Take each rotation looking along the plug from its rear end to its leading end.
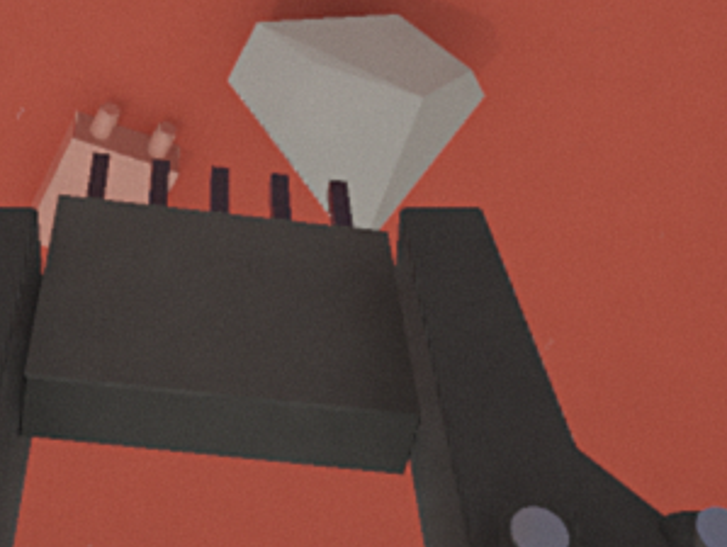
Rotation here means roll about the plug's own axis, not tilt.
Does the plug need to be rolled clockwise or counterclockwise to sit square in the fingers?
counterclockwise
